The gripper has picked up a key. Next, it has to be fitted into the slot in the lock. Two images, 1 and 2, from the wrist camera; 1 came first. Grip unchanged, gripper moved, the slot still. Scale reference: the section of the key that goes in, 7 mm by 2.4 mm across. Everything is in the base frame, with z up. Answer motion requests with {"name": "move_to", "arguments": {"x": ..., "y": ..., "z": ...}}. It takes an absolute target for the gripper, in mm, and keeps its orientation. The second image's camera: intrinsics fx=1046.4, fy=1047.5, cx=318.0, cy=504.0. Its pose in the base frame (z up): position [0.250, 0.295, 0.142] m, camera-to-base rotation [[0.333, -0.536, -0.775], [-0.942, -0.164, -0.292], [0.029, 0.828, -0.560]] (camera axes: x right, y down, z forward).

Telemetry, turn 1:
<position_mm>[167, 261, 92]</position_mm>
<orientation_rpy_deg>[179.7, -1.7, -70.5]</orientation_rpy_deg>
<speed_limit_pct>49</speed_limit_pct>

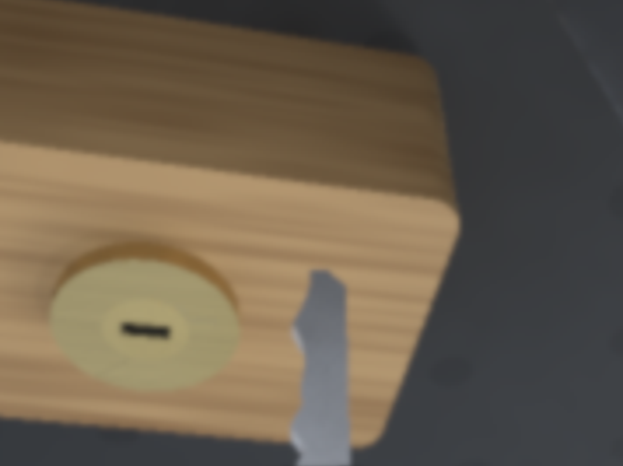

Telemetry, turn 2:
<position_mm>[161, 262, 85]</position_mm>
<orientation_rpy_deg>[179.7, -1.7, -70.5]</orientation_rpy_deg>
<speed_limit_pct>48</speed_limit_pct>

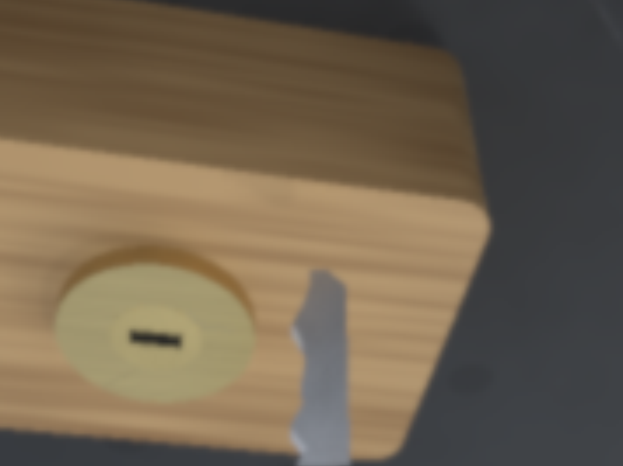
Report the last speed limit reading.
48%
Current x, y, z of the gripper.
[161, 262, 85]
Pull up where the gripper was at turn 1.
[167, 261, 92]
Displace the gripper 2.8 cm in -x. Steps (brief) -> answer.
Now at [161, 262, 85]
Move by [-28, 0, 0]
x: 161 - 28 = 133
y: 262 + 0 = 262
z: 85 + 0 = 85
Answer: {"name": "move_to", "arguments": {"x": 133, "y": 262, "z": 85}}
